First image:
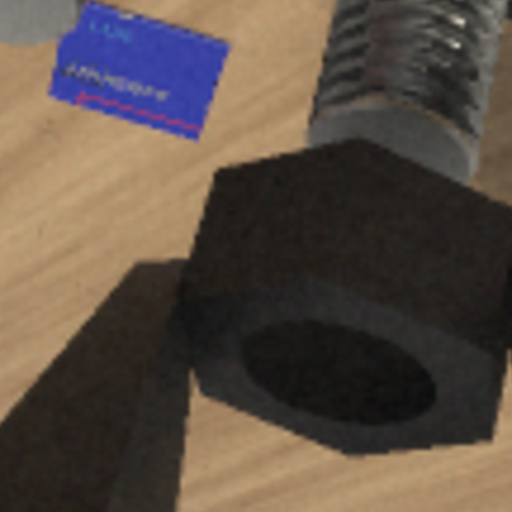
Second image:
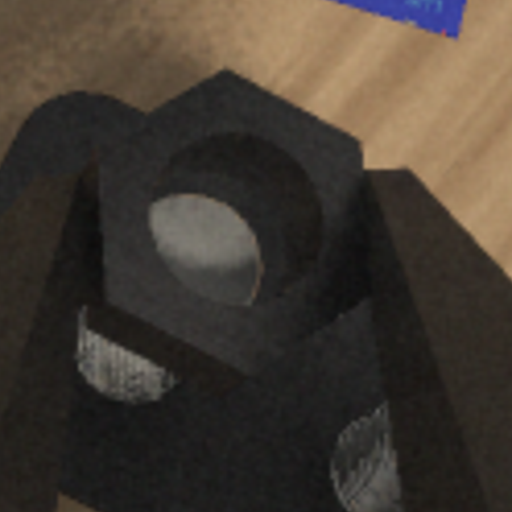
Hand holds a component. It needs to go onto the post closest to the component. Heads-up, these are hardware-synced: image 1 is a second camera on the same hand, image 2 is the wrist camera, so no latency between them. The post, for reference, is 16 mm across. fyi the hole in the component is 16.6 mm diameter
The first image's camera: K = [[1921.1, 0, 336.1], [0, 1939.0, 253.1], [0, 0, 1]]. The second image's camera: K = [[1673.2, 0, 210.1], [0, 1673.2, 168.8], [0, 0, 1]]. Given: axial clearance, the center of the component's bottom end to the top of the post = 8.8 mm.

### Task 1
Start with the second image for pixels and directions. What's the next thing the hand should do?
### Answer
Move the component 1.0 mm up in the image. Then slide it straight on.
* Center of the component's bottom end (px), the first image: (371, 236)
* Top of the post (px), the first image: (389, 159)
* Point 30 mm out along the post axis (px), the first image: (325, 466)
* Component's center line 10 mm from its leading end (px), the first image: (346, 337)
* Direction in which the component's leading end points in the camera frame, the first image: [0.22, -0.83, 0.52]
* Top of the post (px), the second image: (191, 263)
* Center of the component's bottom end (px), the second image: (206, 251)
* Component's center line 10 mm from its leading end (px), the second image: (229, 227)
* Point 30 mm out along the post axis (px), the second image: (249, 181)
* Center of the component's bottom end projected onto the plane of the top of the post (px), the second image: (191, 272)
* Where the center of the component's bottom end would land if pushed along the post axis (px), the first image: (389, 152)
